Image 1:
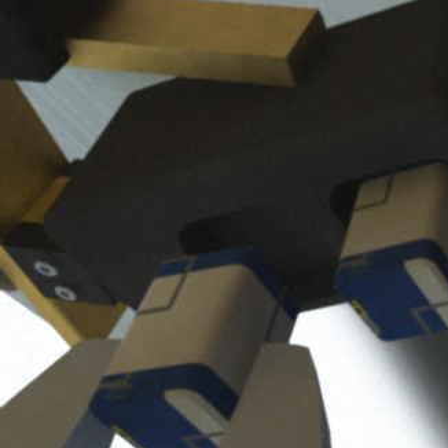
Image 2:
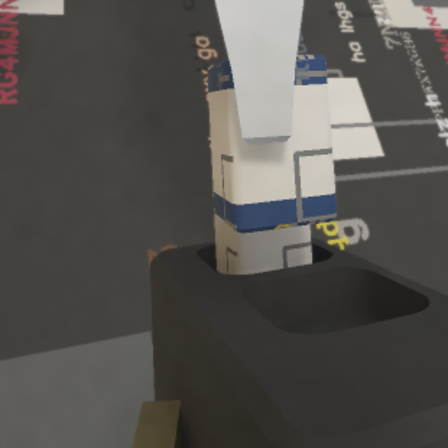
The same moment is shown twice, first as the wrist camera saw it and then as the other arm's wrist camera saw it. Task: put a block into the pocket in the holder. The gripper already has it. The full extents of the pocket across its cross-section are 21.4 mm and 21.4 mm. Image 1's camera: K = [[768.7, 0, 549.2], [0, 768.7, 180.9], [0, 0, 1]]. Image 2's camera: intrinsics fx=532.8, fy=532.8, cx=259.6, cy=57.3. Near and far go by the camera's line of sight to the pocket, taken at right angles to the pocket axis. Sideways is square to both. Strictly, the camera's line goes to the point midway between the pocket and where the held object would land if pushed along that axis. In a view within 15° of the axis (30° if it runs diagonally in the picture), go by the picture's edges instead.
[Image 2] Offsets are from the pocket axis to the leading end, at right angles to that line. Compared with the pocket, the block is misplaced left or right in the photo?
Left
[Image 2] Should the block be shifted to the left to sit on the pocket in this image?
No
